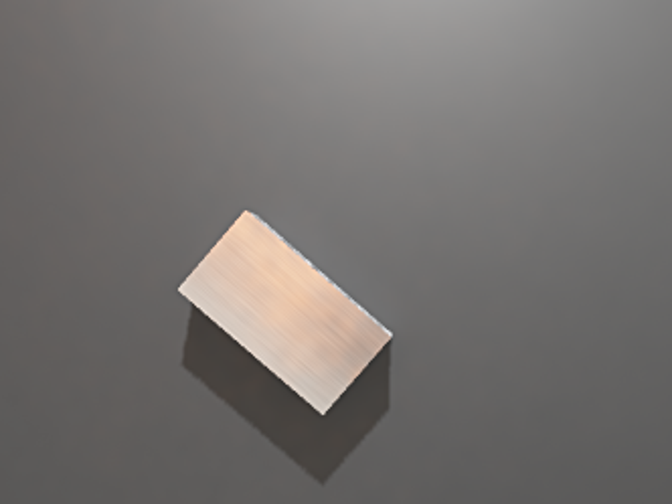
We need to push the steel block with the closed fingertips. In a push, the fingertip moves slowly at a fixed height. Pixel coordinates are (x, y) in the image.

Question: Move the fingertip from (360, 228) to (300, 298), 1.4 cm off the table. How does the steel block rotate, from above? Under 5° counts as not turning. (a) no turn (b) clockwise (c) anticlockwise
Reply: a
